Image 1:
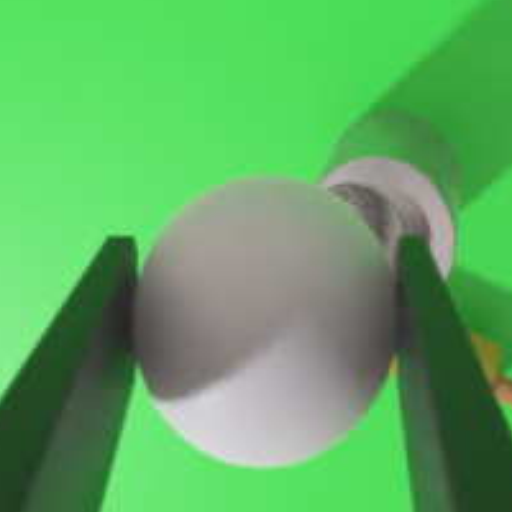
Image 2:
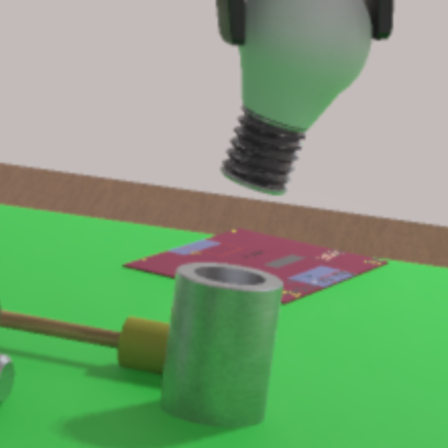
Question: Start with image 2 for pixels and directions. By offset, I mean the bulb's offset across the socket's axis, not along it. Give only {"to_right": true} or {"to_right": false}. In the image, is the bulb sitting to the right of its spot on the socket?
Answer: {"to_right": true}
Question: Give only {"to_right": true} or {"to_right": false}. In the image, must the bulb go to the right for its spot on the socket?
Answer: {"to_right": false}
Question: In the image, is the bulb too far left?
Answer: No
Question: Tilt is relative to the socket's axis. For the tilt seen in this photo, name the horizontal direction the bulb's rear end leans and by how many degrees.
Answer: Right, 12°
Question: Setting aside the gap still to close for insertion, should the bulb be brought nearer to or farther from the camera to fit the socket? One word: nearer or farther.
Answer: farther
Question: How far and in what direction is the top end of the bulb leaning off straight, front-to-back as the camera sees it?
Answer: 2° toward the camera
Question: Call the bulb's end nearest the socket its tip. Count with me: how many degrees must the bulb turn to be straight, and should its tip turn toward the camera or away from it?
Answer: 2 degrees, toward the camera.
